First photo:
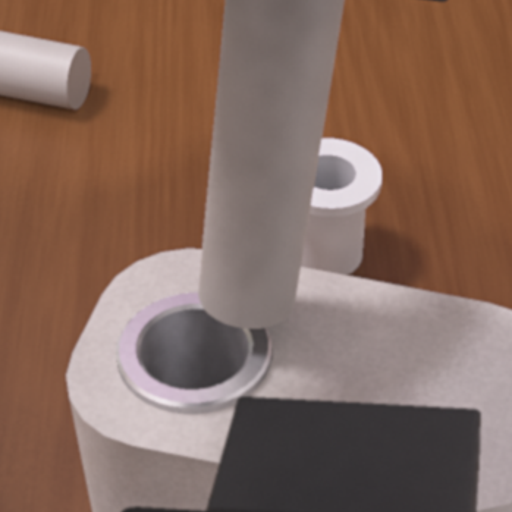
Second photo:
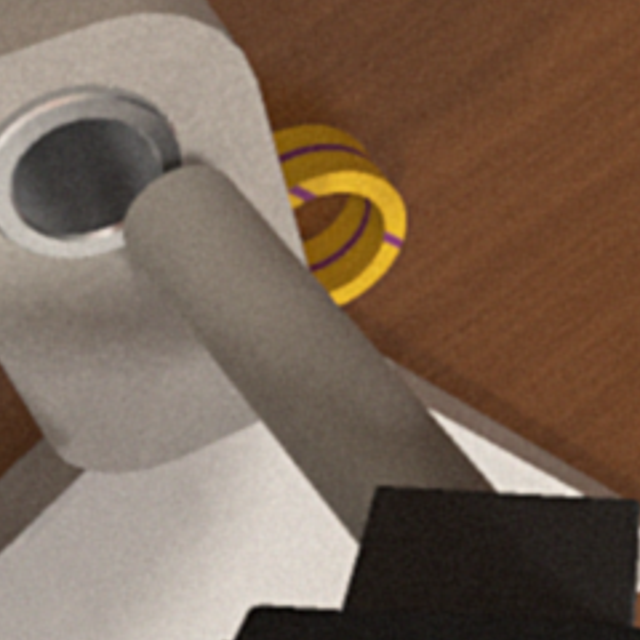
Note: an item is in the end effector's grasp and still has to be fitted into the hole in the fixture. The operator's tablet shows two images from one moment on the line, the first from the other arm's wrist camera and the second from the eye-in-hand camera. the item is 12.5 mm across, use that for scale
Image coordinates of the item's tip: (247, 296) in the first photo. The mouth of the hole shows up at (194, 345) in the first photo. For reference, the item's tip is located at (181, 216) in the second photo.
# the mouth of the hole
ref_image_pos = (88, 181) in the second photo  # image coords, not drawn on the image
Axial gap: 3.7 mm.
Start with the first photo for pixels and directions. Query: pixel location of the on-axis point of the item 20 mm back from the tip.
(263, 169)

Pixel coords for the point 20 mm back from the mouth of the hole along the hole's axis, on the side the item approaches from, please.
(185, 231)

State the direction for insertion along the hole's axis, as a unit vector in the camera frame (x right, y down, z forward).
[-0.10, 0.66, 0.74]

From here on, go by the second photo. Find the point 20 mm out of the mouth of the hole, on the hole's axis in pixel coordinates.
(161, 314)

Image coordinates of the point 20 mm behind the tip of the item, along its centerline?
(286, 345)

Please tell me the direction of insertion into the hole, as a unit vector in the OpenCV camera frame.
[-0.52, -0.69, 0.50]

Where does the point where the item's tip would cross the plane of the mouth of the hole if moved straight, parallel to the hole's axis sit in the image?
(167, 193)

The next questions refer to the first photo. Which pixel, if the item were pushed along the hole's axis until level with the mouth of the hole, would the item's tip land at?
(247, 315)

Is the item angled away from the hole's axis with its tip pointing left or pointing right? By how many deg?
Left, 7 deg

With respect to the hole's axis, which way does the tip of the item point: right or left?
Left

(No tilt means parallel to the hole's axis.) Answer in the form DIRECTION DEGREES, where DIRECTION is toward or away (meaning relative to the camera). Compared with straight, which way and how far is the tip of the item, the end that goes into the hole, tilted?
toward 5

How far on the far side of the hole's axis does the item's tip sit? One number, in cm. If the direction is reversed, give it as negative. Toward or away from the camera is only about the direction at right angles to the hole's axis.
0.47

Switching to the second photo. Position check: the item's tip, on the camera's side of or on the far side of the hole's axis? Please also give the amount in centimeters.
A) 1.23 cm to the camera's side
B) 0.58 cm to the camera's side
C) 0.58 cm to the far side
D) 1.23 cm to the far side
C

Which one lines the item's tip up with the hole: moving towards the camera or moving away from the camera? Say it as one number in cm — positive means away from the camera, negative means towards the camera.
-0.58
